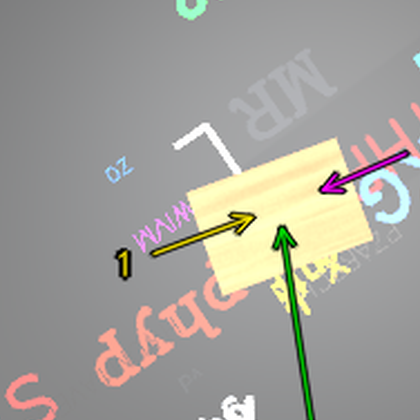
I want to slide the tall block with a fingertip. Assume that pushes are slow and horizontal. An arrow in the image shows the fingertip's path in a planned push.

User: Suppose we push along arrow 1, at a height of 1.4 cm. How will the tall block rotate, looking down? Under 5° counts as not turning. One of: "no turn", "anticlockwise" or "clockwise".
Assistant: no turn
